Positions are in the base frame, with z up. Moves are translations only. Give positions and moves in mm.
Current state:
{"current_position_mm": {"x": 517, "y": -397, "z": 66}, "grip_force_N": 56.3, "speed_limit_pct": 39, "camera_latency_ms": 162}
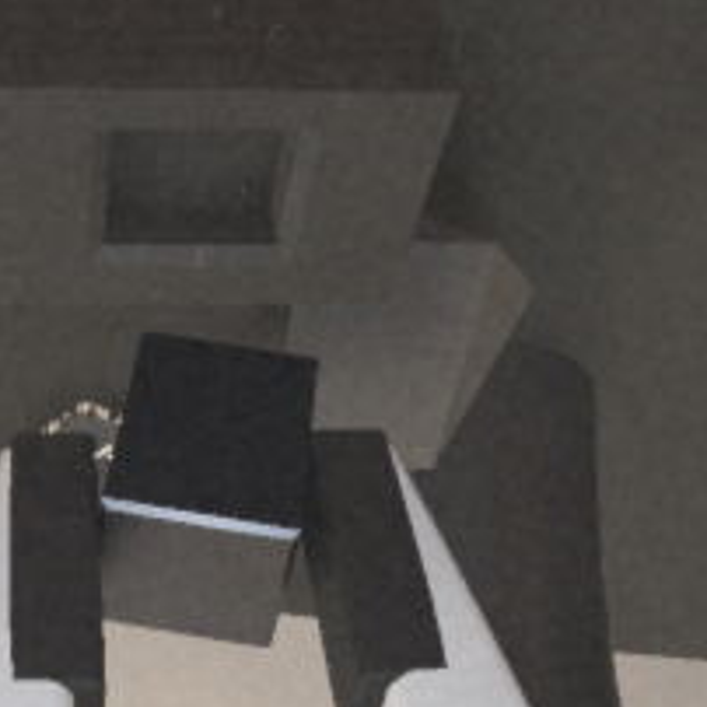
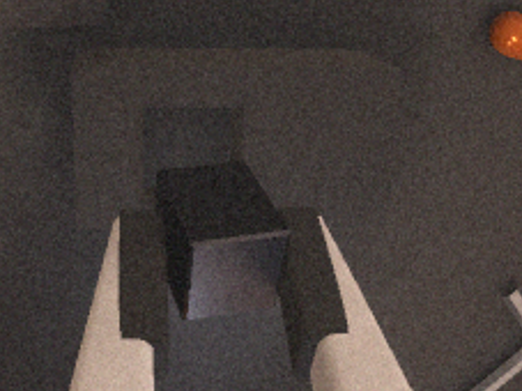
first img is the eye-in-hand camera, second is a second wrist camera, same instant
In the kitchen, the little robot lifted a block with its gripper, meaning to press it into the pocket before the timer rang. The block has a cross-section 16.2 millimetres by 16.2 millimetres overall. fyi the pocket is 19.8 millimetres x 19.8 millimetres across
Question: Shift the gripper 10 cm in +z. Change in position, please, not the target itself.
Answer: {"x": 0, "y": 0, "z": 100}
